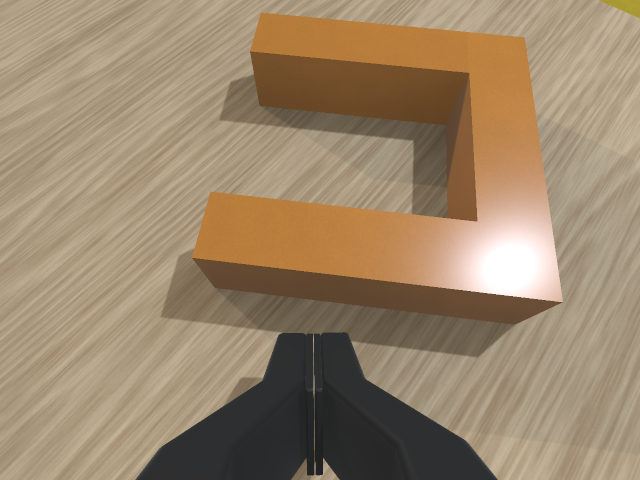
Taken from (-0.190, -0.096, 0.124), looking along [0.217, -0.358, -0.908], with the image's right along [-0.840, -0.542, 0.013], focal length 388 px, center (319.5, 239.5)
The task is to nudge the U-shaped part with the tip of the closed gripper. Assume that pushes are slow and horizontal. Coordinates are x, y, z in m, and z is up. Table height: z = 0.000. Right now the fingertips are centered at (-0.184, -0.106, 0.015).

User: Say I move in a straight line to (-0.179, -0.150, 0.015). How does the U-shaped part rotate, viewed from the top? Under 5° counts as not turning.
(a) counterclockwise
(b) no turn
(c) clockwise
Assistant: b
